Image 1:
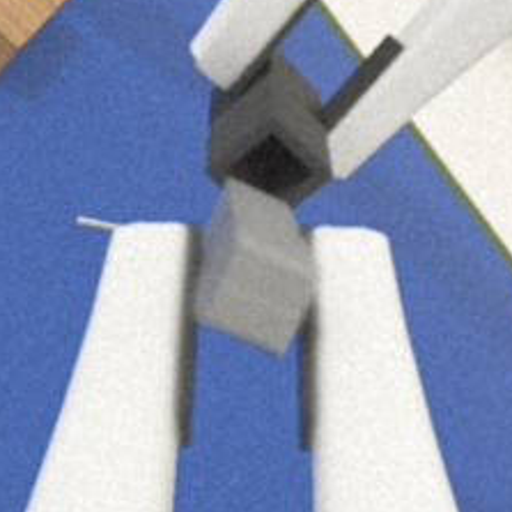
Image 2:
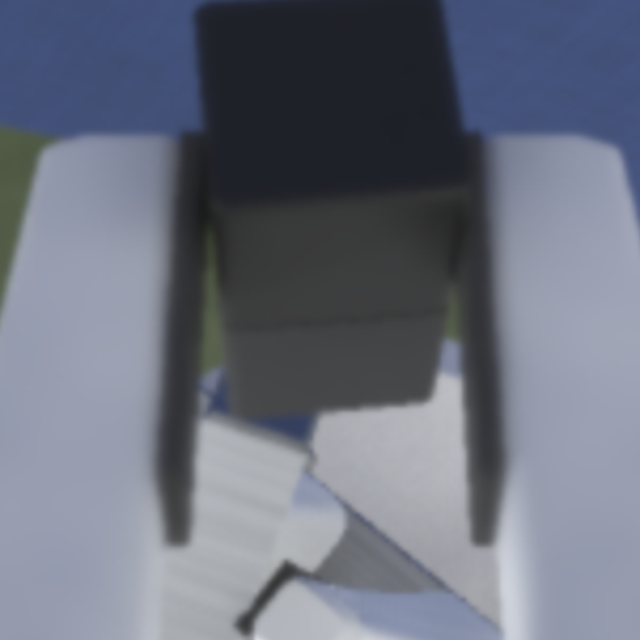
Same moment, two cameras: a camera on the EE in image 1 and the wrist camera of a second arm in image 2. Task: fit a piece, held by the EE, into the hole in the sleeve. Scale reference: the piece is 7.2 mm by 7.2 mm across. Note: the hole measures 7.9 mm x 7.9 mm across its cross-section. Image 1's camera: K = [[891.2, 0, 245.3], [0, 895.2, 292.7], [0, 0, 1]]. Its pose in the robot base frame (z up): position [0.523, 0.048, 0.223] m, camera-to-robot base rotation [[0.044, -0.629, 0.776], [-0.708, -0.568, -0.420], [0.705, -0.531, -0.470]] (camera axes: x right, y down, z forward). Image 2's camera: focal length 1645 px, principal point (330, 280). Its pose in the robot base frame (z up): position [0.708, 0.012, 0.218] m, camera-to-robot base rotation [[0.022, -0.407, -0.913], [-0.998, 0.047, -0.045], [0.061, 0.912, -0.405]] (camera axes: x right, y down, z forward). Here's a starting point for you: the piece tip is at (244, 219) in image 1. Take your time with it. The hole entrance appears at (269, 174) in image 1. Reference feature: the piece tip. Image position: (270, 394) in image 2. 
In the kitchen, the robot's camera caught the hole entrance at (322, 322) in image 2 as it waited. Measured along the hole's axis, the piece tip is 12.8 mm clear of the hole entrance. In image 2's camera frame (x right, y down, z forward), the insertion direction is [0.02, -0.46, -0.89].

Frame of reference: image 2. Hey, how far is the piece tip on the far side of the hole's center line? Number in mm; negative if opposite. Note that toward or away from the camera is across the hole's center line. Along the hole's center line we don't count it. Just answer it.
1.0
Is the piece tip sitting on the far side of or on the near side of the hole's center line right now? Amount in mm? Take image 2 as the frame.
1.0 mm to the far side
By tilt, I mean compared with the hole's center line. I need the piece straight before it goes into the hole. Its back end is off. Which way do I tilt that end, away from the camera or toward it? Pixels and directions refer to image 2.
Away from the camera.
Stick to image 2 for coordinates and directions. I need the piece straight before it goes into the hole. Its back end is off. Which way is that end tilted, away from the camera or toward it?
Toward the camera.
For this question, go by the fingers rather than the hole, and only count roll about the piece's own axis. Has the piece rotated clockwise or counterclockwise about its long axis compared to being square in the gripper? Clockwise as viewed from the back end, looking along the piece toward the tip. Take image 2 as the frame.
Clockwise
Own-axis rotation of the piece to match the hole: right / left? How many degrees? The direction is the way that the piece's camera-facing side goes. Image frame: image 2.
22° right
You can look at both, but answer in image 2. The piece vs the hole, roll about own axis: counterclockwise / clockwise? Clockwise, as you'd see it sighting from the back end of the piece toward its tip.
Counterclockwise
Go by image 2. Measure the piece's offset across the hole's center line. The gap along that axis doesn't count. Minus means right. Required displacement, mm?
-3.3 mm
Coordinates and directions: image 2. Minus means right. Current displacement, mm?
3.3 mm
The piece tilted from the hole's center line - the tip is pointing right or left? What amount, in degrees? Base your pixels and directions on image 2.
13° right
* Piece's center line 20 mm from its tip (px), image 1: (251, 256)
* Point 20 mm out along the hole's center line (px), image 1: (273, 266)
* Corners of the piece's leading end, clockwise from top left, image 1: (231, 182), (281, 206), (257, 255), (207, 232)
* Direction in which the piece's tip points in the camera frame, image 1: [-0.03, -0.25, 0.97]
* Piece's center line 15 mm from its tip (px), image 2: (225, 529)
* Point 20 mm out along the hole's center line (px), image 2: (318, 448)
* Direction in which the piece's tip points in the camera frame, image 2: [0.24, -0.70, -0.68]
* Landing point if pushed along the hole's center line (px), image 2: (267, 306)
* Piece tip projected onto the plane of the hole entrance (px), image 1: (244, 164)
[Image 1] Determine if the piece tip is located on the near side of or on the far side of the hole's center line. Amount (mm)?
1.5 mm to the near side
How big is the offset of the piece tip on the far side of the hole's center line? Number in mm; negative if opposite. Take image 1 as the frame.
-1.5
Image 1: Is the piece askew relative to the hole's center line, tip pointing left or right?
Left
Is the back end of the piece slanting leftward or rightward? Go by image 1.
It slants rightward.
